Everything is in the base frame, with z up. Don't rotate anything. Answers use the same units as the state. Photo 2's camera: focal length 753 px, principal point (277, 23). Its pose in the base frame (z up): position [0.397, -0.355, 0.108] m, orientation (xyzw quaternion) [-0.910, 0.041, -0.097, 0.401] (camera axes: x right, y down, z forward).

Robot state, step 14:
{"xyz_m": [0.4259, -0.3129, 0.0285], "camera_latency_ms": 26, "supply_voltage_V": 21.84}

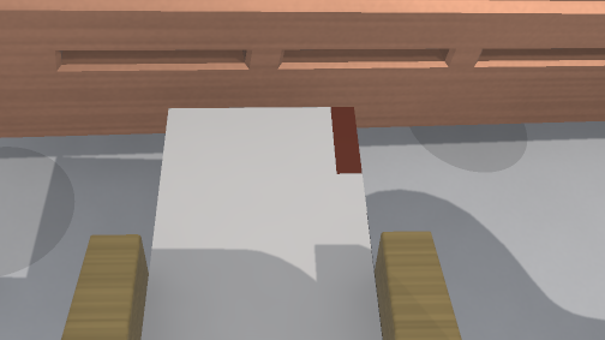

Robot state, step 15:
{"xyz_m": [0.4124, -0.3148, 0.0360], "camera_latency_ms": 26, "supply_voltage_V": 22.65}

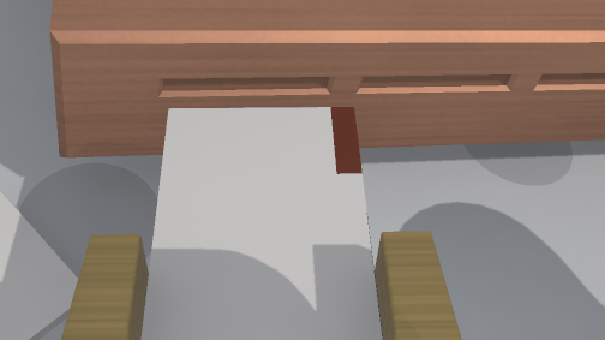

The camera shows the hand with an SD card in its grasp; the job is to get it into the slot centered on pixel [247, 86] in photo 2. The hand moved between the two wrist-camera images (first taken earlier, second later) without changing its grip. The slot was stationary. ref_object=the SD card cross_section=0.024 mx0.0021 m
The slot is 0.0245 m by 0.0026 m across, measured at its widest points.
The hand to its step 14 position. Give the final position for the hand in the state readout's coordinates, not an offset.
[0.4259, -0.3129, 0.0285]
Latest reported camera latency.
26 ms
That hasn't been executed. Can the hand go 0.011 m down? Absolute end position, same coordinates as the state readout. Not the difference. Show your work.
Now at [0.4124, -0.3148, 0.0360]
Move by [0.0000, 0.0000, -0.0110]
x: 0.4124 + 0.0000 = 0.4124
y: -0.3148 + 0.0000 = -0.3148
z: 0.0360 - 0.0110 = 0.0250
=> [0.4124, -0.3148, 0.0250]
